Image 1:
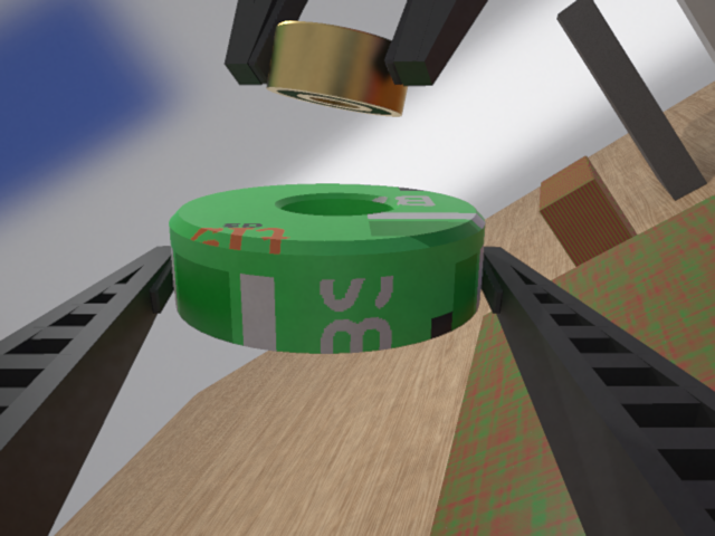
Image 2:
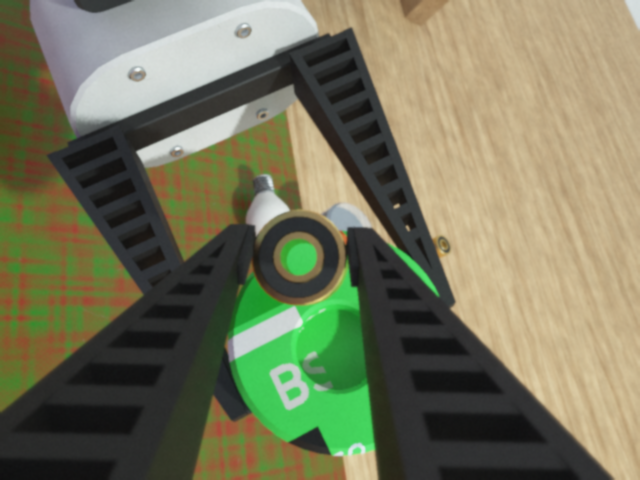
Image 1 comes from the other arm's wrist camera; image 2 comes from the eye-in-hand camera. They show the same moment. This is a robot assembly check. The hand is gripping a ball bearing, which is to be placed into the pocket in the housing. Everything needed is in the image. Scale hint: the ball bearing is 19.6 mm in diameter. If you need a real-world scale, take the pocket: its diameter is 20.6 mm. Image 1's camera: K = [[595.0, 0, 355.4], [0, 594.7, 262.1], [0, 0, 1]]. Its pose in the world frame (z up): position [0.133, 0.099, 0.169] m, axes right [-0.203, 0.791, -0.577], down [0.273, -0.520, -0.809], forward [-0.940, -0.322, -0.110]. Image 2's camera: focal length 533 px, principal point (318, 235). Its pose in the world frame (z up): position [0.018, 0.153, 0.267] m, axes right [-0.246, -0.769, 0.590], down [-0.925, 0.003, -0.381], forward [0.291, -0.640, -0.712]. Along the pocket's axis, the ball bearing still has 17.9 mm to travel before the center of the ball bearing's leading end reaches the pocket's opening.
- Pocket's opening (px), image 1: (337, 203)
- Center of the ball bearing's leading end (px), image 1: (334, 102)
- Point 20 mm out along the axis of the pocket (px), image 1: (337, 87)
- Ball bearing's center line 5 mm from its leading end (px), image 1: (341, 67)
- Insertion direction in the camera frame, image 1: [-0.01, 0.96, 0.28]
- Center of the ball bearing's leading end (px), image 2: (303, 260)
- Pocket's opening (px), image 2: (337, 345)
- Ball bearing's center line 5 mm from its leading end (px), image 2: (300, 258)
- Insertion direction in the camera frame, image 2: [-0.02, 0.30, 0.95]
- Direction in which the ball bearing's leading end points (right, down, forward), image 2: [0.10, 0.13, 0.99]
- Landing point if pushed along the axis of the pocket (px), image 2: (304, 278)
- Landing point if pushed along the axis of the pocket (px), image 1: (335, 225)
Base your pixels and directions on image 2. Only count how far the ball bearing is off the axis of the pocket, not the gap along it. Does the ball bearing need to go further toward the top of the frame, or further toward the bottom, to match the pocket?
Further toward the bottom
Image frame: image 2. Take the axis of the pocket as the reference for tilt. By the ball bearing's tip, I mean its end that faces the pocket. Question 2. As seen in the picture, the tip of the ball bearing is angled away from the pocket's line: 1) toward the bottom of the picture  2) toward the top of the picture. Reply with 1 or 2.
2
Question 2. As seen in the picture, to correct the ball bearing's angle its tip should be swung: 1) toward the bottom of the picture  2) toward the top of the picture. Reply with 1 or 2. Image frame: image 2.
1
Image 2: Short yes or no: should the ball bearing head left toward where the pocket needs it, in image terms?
No
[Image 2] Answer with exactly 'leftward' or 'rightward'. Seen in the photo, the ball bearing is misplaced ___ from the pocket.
leftward
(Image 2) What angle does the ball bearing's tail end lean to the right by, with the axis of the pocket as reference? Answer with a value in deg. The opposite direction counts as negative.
-7
